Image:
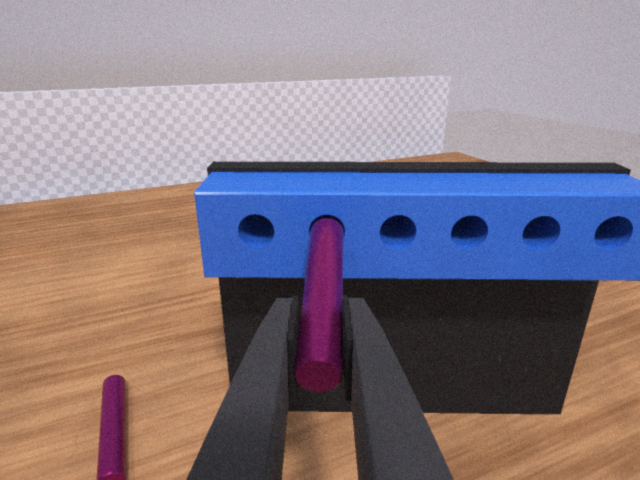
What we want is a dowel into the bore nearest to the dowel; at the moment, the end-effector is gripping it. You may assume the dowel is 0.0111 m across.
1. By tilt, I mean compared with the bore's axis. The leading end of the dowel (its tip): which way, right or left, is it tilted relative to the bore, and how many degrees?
Right, 2°
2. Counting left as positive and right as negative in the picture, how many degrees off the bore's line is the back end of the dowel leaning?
2°
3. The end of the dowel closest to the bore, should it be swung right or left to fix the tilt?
It should be swung left.
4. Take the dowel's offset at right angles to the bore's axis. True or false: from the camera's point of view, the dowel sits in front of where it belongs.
True
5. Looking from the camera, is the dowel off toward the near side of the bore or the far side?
Near side
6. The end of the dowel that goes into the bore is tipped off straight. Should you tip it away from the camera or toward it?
away
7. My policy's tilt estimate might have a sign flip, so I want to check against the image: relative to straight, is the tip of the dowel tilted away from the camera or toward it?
The tip is tilted toward the camera.
